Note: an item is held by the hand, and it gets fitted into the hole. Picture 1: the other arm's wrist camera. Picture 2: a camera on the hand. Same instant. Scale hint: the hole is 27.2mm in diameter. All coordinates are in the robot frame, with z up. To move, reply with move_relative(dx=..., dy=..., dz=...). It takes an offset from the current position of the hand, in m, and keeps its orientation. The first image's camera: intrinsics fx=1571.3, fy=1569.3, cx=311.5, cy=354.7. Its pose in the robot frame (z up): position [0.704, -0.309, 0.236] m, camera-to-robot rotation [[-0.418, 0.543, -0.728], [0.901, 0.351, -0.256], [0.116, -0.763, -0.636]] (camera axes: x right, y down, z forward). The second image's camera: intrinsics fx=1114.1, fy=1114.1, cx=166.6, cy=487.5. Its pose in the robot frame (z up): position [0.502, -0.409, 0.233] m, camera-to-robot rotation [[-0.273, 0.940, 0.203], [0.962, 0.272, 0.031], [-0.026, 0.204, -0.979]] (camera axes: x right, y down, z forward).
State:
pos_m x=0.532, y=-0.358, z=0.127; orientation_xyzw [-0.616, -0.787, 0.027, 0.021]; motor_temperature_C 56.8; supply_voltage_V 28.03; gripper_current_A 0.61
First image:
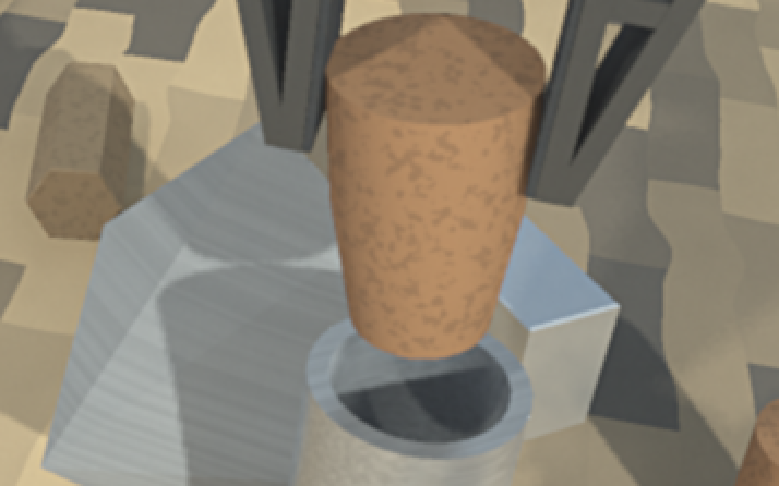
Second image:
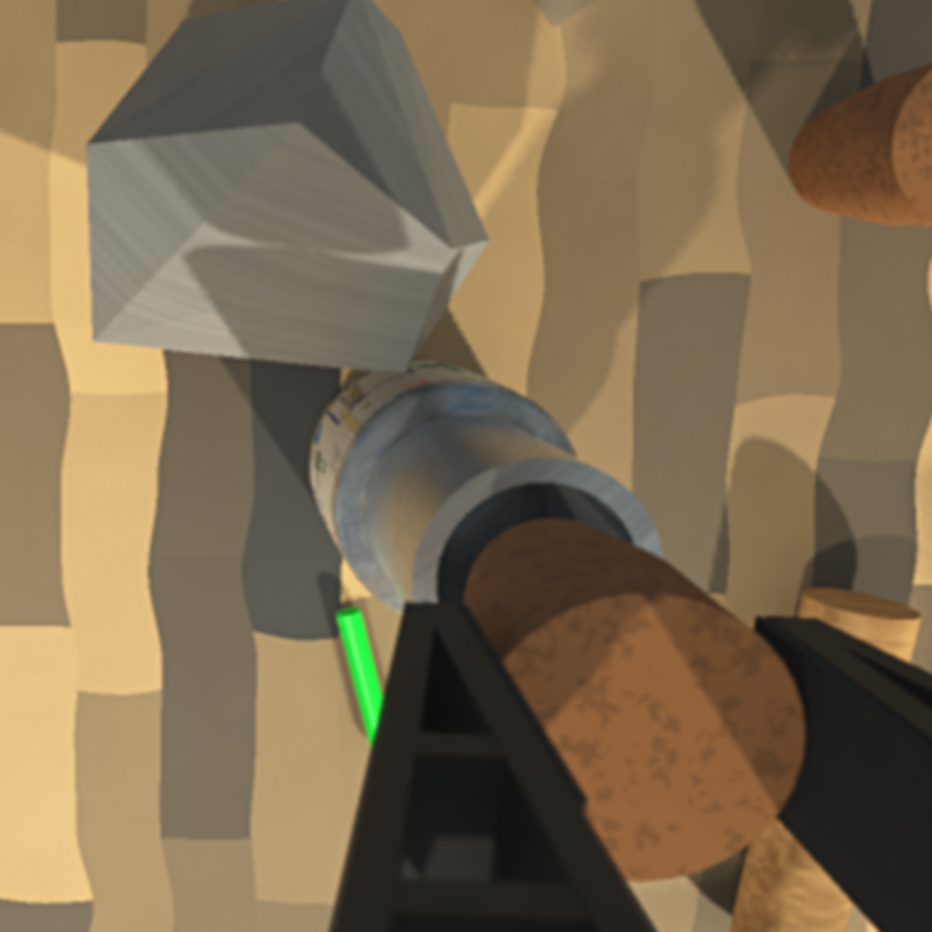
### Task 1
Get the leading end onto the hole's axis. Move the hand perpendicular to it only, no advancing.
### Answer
move_relative(dx=0.001, dy=0.002, dz=0.000)
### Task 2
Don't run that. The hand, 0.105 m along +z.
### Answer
move_relative(dx=0.000, dy=0.000, dz=0.105)
